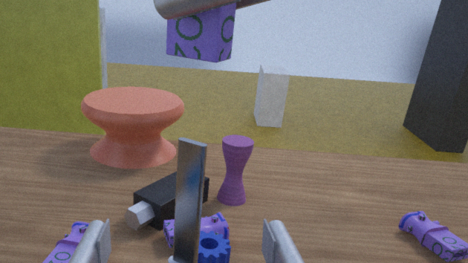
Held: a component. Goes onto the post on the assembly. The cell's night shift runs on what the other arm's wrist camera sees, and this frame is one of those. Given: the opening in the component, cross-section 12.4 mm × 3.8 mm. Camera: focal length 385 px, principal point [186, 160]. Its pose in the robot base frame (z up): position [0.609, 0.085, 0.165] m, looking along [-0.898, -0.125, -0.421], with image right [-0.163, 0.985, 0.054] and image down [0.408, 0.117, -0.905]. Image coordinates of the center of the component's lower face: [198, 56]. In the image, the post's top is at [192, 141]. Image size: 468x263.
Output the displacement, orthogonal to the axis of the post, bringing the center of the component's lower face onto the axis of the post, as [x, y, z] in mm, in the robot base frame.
[0.0, 0.0, 0.0]

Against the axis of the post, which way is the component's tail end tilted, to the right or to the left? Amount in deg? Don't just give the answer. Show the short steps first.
Leading end at [198, 56]
10 mm back along its center line: [200, 23]
If it were straight, that would be at [200, 23]
The difference has a component of 0.0 px to the left
At about 3.24 px/mm, that's 0.0 / 3.24 = 0.0 mm
Its tail end leans asin(0.0 / 10) = 0° that way
=> 0 degrees

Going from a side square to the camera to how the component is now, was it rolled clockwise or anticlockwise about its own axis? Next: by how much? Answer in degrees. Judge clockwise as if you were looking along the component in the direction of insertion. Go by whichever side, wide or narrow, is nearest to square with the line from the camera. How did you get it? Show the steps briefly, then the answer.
Across its leading end, its midline runs from [173, 52] to [224, 60]
Square to the camera, that would run from [169, 54] to [227, 58]
So it's rolled about 30° clockwise
=> 30 degrees clockwise

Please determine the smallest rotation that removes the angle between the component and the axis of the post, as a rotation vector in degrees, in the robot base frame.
[0, 0, 0]
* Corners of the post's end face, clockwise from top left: [177, 139], [181, 136], [208, 144], [204, 147]
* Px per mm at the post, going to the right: 2.8
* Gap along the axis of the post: 29.4 mm
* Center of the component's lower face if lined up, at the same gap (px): [198, 56]
